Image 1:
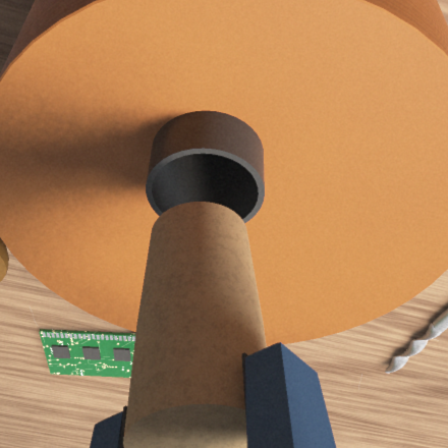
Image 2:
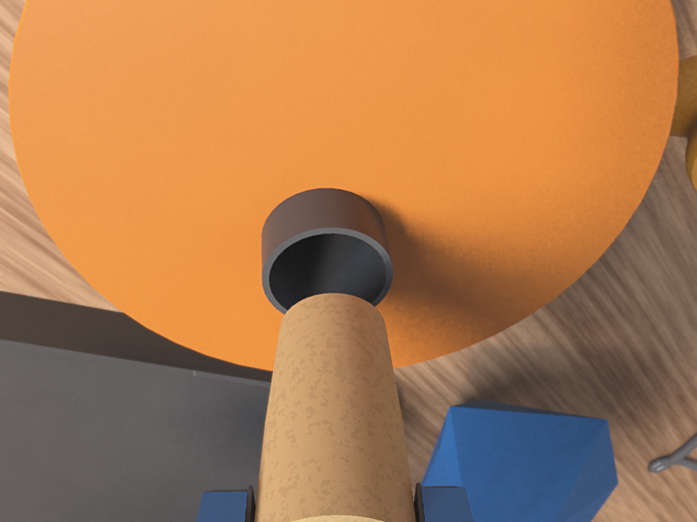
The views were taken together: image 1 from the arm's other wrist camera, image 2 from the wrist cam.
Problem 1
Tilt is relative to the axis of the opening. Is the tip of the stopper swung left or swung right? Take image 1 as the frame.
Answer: It's swung left.
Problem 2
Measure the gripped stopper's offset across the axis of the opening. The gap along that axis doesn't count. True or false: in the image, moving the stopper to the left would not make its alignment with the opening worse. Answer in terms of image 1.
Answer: False
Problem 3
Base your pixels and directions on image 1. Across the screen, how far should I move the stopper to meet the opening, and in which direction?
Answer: 1 mm to the right
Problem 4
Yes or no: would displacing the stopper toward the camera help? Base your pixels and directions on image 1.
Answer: No
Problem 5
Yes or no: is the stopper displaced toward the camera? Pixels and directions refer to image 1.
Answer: Yes
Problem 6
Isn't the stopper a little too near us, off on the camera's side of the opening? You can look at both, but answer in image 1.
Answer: Yes
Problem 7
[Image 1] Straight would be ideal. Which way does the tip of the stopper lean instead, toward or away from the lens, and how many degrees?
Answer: Away from the lens, 2°
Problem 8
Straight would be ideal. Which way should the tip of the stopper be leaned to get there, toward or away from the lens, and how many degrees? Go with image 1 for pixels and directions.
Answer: Toward the lens, 2°
